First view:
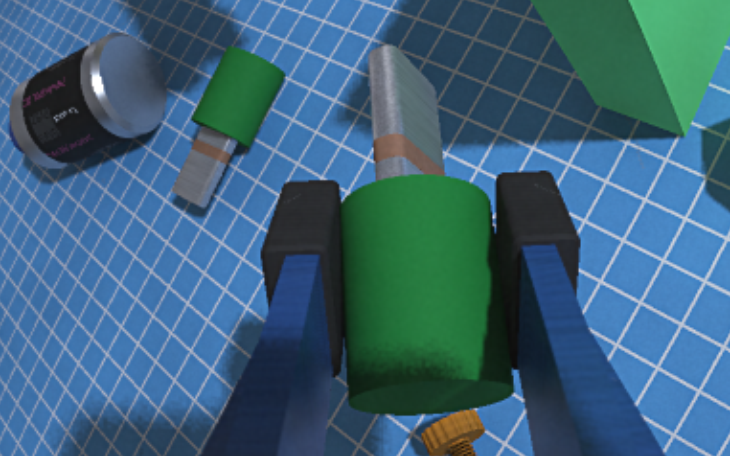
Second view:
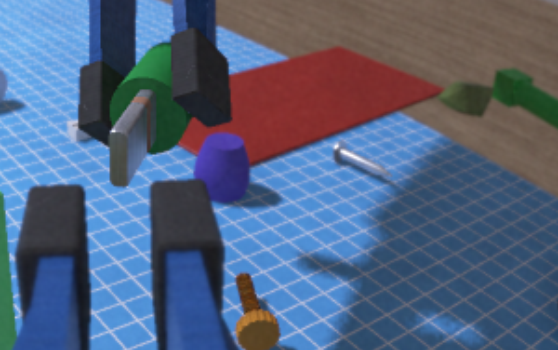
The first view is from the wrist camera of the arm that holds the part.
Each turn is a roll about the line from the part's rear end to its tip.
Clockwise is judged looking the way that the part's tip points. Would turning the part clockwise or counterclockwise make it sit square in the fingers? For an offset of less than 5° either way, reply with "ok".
clockwise

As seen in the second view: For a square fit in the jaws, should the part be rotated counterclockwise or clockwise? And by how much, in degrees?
counterclockwise, 26.2°

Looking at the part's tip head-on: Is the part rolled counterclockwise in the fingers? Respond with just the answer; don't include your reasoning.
no

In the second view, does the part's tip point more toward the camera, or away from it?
toward
